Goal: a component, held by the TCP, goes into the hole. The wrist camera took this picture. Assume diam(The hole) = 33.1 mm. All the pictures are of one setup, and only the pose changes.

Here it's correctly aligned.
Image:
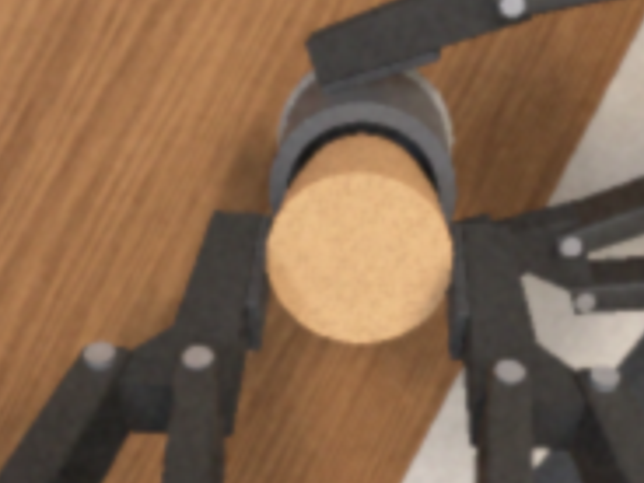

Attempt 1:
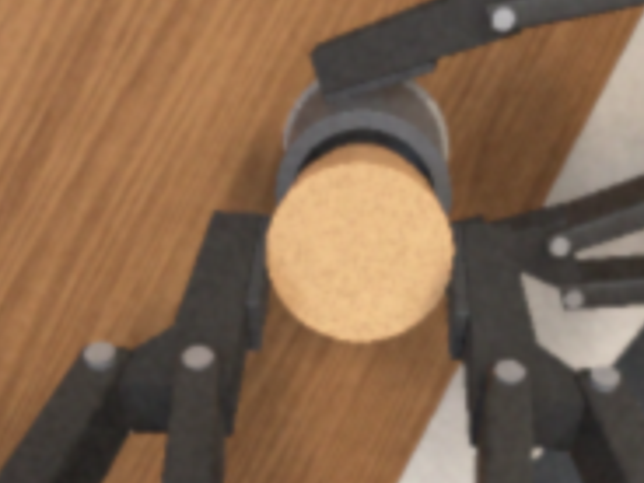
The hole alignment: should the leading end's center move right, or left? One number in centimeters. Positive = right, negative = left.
0.01

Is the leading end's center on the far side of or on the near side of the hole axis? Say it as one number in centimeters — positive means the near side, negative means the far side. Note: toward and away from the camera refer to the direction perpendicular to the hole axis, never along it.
0.27

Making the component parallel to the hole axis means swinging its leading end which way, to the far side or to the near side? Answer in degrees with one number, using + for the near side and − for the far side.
6

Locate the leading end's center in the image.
(362, 207)

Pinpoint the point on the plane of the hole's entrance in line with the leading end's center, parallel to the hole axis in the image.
(363, 187)

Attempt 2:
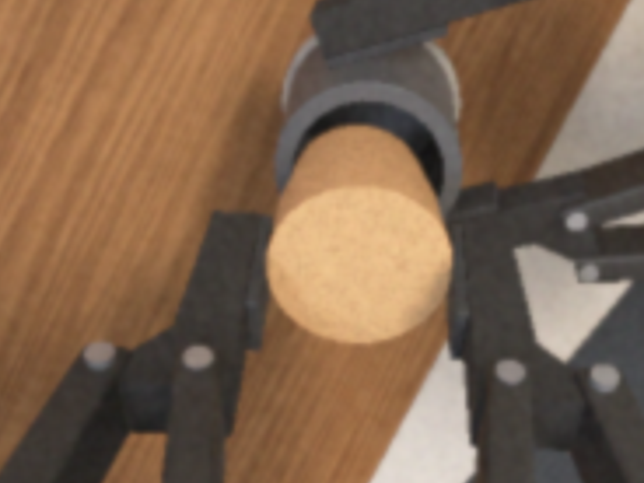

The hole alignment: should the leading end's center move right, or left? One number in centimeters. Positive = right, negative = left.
0.22

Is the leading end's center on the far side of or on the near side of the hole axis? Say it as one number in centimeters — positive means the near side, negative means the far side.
-0.16

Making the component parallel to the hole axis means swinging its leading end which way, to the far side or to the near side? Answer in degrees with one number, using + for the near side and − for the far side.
0

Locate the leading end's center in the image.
(357, 185)

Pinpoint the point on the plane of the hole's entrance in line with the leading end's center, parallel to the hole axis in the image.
(357, 180)

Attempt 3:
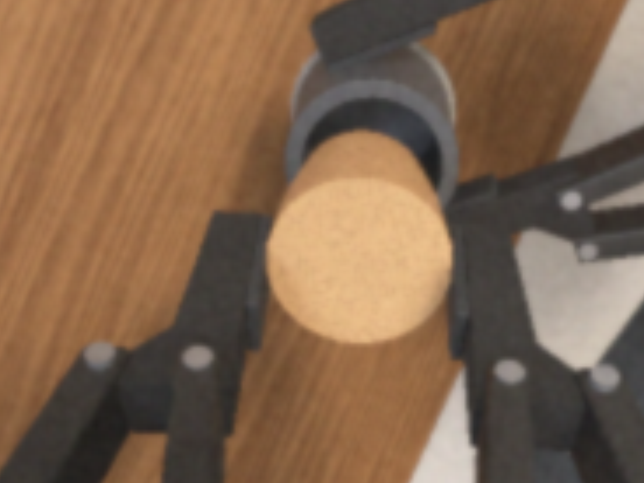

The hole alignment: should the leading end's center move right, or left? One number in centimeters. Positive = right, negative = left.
0.20

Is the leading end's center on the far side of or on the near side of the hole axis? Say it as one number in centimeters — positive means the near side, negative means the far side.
0.12

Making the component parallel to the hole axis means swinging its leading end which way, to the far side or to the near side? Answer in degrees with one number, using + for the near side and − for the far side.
0

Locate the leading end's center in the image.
(362, 192)

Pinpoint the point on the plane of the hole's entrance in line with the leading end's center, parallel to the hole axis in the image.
(363, 162)

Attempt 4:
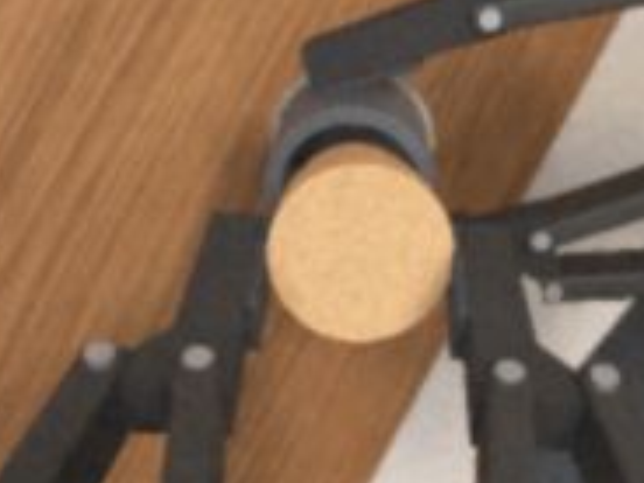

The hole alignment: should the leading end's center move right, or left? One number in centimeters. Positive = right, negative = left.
-0.08

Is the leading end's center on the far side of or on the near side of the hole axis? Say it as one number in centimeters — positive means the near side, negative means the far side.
0.37

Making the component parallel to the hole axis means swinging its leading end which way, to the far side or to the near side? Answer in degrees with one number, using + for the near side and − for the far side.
6

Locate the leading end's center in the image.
(354, 206)

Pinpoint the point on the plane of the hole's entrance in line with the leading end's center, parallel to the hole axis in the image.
(354, 177)
